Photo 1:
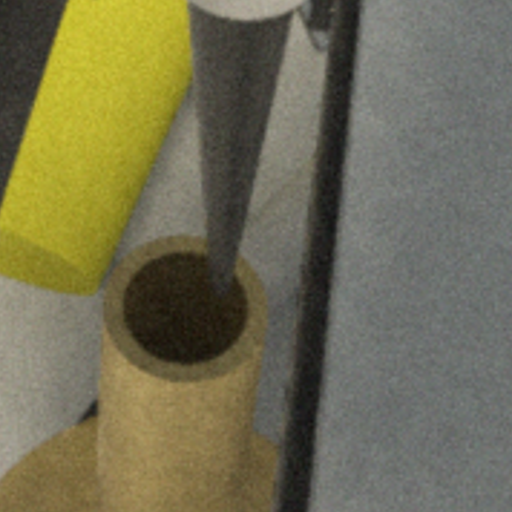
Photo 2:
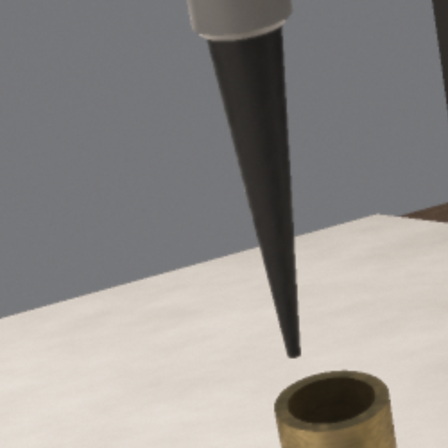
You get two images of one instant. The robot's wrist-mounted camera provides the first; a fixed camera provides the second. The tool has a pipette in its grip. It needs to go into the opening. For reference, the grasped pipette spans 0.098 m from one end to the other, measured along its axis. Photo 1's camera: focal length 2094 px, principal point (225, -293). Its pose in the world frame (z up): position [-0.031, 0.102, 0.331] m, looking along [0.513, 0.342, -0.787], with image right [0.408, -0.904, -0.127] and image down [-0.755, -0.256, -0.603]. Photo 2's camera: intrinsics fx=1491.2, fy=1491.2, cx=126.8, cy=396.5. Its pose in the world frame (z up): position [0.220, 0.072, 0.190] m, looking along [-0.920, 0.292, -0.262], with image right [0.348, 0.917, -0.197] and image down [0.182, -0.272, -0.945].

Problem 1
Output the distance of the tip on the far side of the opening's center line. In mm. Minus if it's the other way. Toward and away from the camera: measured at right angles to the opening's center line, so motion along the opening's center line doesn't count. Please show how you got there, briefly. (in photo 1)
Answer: Photo 1: tip at (219, 287), opening at (185, 306)
Photo 2: tip at (294, 355), opening at (331, 400)
Let g be the gap along the axis, d the offset away from photo 1's camera, and s the offset to the right in photo 1
s ≈ 3.2 mm
In photo 1 it looks 2.1 mm out along the axis: 0.51 g + 0.86 d - 0.01 s = 2.1
In photo 2 it looks 7.2 mm out along the axis: 0.86 g - 0.35 d - 0.37 s = 7.2
Solving: g = 8.7 mm, d = -2.7 mm
Final answer: -2.7
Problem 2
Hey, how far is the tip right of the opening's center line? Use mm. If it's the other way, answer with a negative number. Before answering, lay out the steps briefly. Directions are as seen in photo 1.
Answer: Tip at (219, 287), opening at (185, 306)
Gap along the axis ≈ 8.7 mm
Pushed straight in, it lands at (215, 333)
Its miss has a component of 31.9 px right
Scale that way ≈ 9.88 px/mm
Offset = 31.9 / 9.88 = 3.2 mm
Final answer: +3.2
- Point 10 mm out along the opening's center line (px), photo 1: (189, 253)
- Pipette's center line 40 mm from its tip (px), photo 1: (239, 29)
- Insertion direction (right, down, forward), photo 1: [-0.06, 0.73, 0.68]
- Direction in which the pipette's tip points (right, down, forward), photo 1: [-0.04, 0.73, 0.68]
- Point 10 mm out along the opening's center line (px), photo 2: (321, 340)
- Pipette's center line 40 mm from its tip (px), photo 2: (252, 88)
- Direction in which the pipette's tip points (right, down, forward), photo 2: [0.19, 0.85, 0.49]
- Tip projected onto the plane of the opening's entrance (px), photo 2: (303, 406)
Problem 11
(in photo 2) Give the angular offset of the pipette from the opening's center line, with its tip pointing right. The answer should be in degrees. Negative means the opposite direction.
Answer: -1
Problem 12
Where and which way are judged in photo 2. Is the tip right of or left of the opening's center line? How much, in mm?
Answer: Left, 4.1 mm
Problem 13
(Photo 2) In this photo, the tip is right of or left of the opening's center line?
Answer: Left
